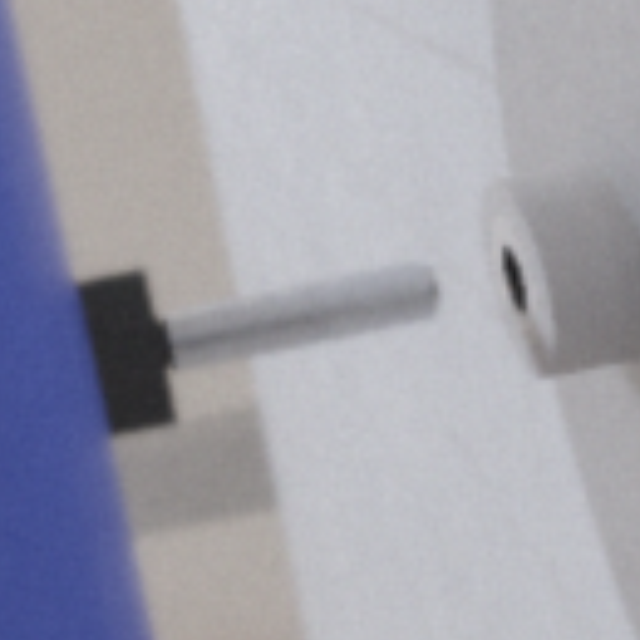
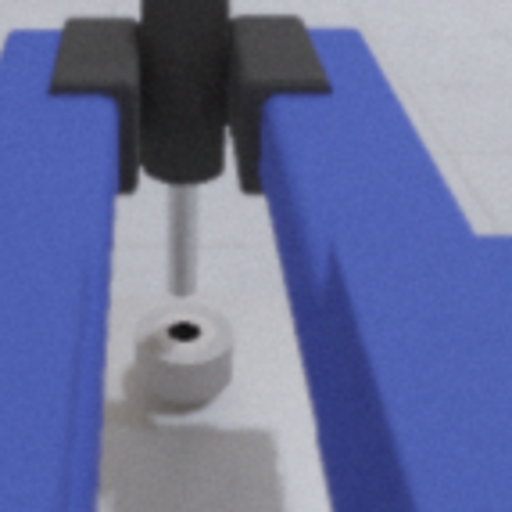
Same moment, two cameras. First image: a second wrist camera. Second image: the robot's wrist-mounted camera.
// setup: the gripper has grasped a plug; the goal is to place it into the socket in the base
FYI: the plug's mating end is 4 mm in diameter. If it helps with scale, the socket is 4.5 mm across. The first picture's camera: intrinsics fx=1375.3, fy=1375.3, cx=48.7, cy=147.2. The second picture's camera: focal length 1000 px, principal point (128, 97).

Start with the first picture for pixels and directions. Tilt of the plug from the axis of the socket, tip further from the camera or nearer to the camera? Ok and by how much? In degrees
0 degrees
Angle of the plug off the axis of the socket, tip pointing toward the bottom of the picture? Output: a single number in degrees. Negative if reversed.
0
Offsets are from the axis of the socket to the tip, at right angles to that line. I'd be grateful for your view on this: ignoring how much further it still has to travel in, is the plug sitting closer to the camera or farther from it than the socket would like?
farther
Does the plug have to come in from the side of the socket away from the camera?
Yes
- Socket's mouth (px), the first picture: (514, 278)
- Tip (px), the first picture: (434, 287)
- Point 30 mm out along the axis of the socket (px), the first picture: (51, 375)
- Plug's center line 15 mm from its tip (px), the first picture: (206, 335)
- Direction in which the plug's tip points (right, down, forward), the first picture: [0.98, -0.21, -0.04]
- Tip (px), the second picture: (181, 292)
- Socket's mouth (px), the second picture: (184, 331)
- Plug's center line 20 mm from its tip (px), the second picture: (183, 151)
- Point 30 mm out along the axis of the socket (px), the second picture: (186, 117)
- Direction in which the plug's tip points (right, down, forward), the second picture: [0.01, 0.92, 0.39]
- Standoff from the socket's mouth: 4.6 mm
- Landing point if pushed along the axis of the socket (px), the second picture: (181, 322)
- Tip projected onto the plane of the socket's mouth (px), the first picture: (505, 273)
